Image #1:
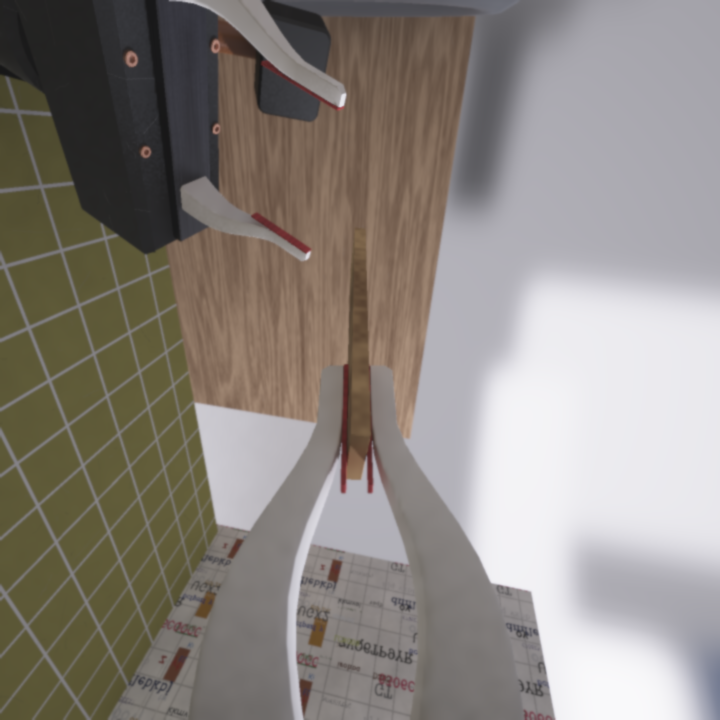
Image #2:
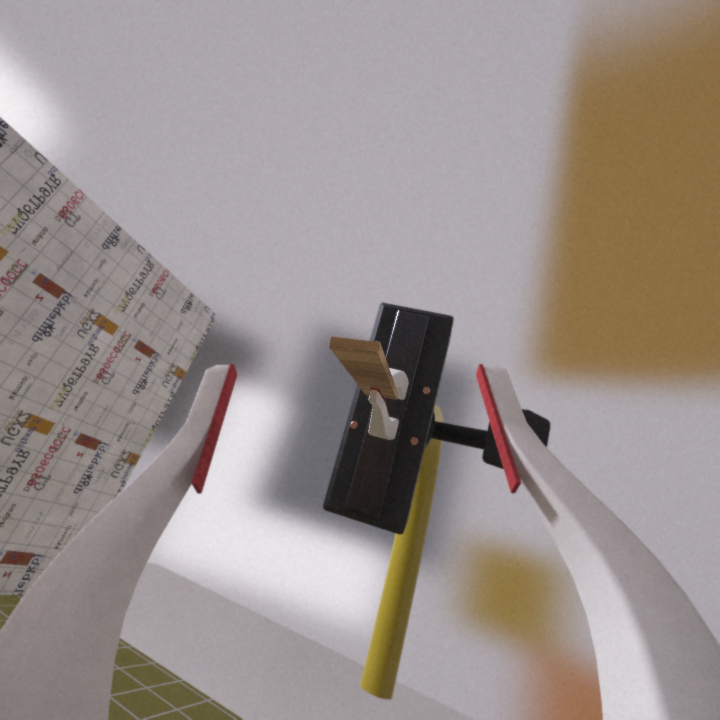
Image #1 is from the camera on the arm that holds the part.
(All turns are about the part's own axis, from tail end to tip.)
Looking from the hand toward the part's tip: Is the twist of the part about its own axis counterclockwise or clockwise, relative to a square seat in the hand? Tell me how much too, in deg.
clockwise, 5.6 deg
